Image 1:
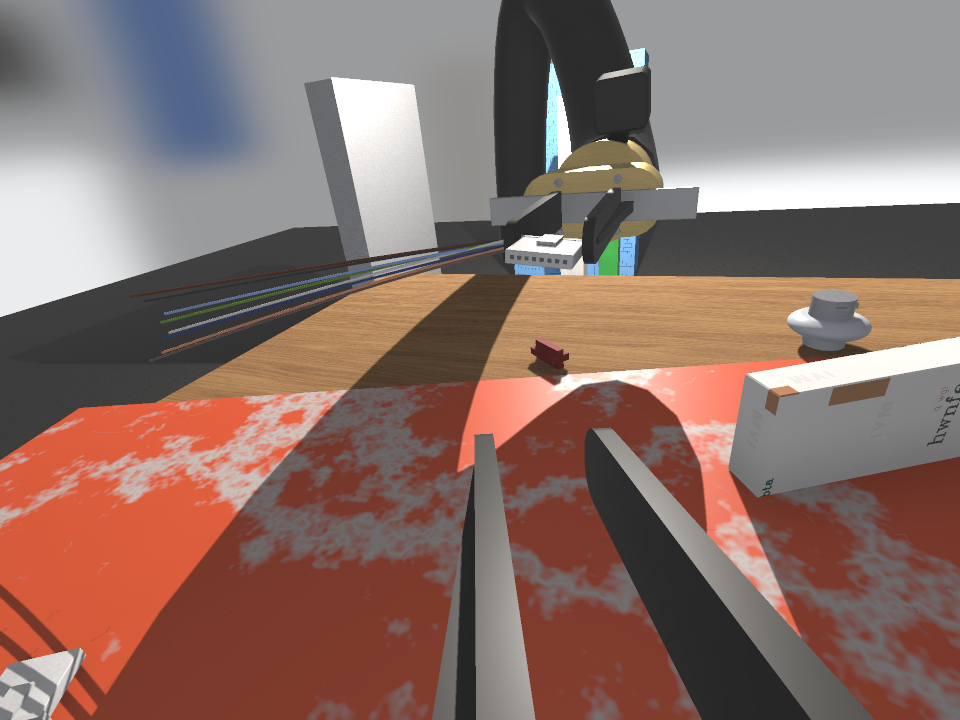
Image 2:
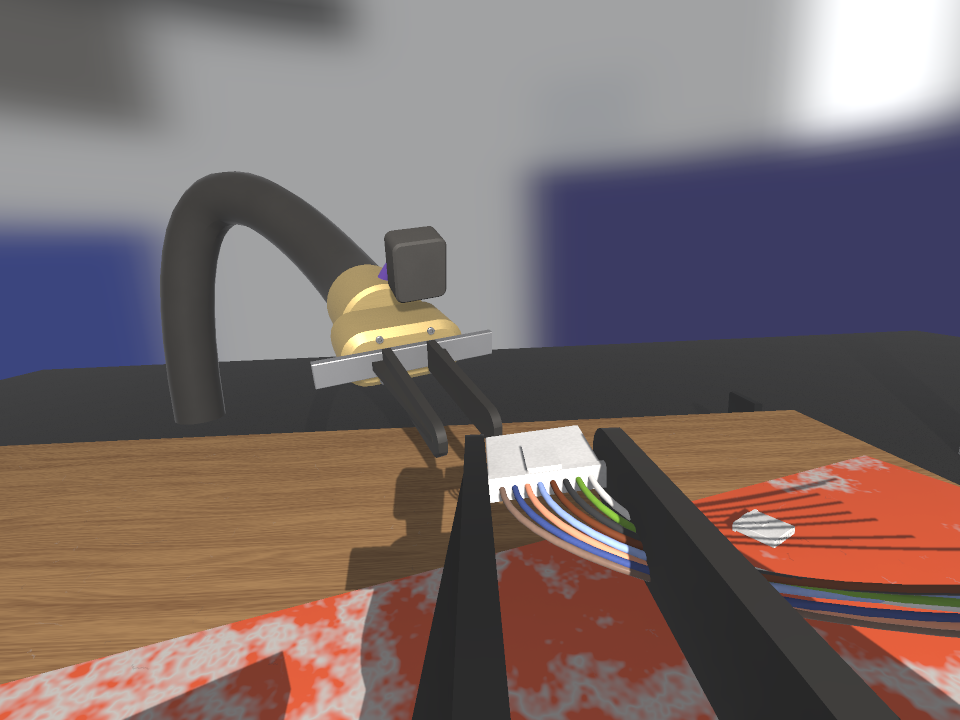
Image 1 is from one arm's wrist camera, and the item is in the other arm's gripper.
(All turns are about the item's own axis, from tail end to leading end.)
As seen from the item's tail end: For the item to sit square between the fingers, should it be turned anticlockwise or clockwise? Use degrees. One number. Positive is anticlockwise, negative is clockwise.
-5.5

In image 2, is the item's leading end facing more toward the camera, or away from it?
away

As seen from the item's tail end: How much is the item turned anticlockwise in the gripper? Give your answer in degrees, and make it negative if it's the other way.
5.5

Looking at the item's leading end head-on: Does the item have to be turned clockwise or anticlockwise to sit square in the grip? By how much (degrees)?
anticlockwise, 5.5°
